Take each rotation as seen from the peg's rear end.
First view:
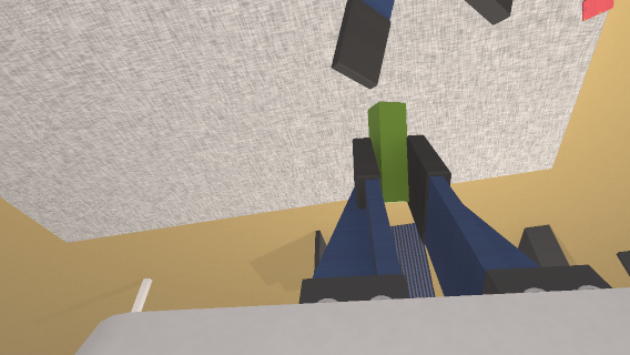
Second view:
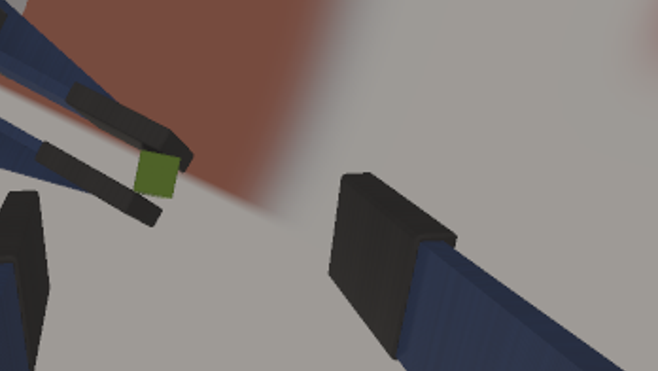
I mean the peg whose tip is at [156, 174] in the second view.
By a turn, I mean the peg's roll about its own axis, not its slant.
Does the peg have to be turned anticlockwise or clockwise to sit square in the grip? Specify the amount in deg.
19 deg anticlockwise
